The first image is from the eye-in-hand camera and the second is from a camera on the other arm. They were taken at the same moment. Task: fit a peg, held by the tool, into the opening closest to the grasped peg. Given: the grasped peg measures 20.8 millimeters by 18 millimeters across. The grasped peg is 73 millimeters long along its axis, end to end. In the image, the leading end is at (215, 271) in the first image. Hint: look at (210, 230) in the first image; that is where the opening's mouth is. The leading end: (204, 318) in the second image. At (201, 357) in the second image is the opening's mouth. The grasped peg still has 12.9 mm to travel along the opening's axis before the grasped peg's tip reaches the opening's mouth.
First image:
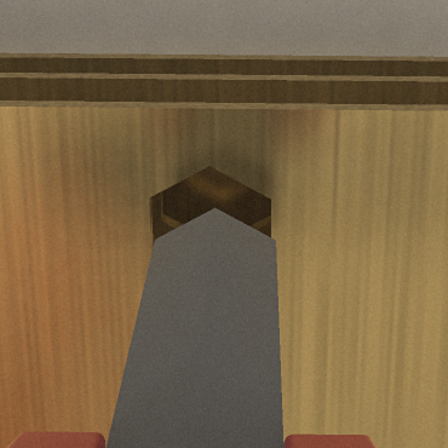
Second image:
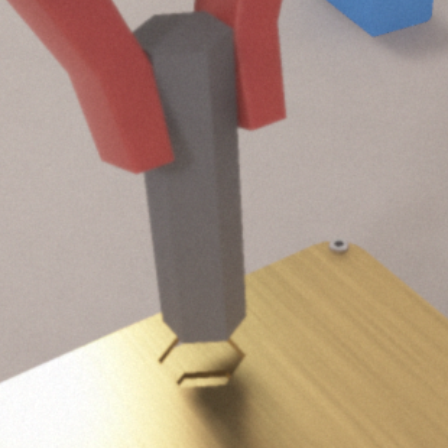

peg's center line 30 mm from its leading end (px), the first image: (205, 388)
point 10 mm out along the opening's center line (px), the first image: (206, 260)
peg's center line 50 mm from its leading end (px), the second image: (188, 137)
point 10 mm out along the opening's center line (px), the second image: (199, 329)
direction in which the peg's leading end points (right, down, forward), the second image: [0.07, 0.71, 0.70]
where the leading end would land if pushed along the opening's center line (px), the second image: (207, 356)
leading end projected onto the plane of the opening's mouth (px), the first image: (220, 232)

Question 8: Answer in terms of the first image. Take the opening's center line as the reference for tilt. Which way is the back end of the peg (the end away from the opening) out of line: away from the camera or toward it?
Toward it

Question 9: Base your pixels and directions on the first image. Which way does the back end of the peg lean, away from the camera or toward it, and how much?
Toward the camera, 2 degrees.

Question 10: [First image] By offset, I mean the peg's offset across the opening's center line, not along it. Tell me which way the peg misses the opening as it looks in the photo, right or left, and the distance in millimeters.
Right, 1.6 millimeters

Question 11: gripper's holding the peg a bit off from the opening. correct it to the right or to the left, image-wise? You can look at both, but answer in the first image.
to the left

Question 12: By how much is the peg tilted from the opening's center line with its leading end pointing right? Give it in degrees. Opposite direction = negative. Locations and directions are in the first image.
-1

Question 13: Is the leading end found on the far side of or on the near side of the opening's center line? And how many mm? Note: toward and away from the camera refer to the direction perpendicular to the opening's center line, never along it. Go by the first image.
far side, 0.1 mm
